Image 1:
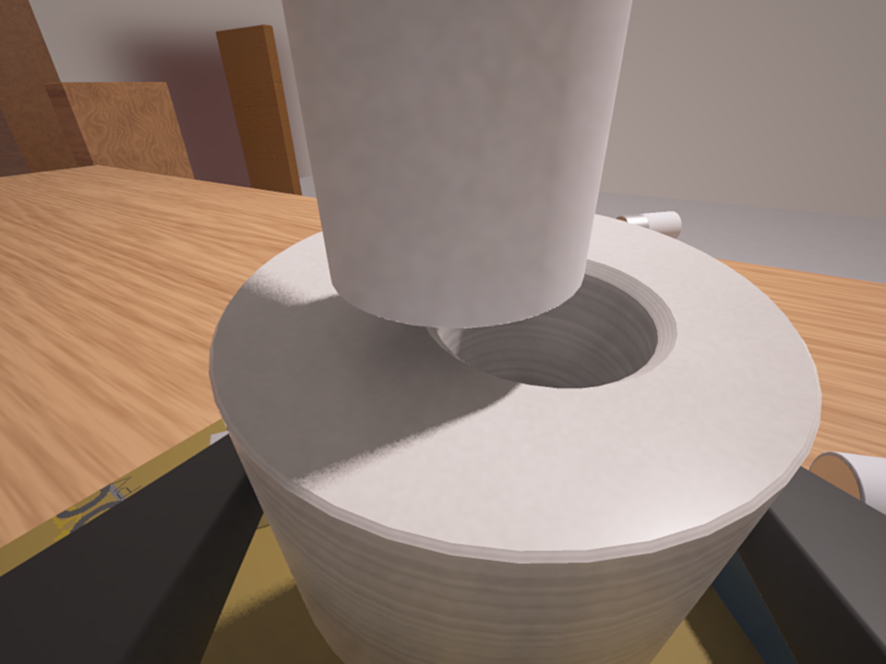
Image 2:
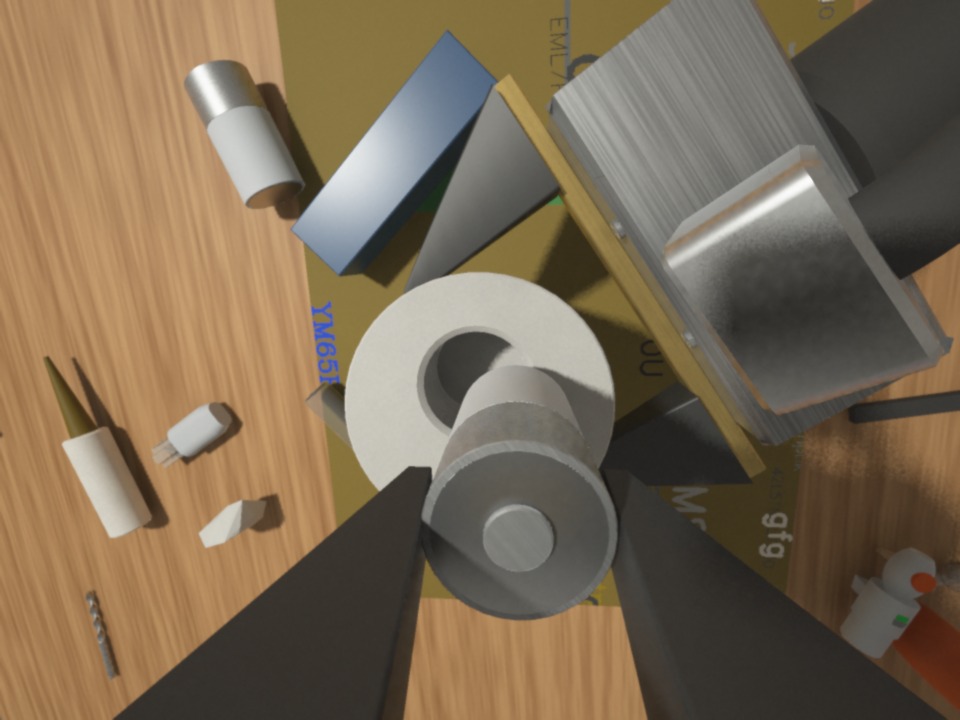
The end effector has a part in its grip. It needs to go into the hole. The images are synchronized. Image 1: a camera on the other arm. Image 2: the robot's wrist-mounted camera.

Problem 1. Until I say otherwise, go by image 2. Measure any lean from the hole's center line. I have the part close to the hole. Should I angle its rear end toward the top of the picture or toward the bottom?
Top
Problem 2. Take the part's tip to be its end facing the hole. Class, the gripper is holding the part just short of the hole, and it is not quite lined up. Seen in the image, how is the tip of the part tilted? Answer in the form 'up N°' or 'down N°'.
up 2°
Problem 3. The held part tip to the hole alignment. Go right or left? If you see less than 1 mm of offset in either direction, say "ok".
Left
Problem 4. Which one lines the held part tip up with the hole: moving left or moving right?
Left
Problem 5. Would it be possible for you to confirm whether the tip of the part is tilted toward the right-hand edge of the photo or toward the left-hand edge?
It is tilted toward the right-hand edge.
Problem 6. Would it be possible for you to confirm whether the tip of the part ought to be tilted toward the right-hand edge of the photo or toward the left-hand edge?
It ought to be tilted toward the left-hand edge.
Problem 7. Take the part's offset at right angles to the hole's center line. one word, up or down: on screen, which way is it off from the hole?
down
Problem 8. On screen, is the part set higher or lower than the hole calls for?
lower
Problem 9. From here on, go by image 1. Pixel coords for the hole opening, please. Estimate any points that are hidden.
(542, 304)
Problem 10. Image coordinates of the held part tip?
(455, 265)
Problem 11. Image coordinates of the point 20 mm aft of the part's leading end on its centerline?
(455, 36)
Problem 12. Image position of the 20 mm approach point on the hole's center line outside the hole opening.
(569, 126)
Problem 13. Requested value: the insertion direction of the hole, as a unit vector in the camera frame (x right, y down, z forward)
[0.01, 0.81, 0.58]
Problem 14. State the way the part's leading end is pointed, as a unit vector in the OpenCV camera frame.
[0.02, 0.84, 0.54]
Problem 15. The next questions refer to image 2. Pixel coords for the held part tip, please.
(515, 418)
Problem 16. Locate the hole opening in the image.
(476, 385)
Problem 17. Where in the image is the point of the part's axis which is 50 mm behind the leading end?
(517, 535)
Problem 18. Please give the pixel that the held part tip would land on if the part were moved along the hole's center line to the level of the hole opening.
(514, 410)
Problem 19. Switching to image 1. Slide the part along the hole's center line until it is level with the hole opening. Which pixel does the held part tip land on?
(455, 321)
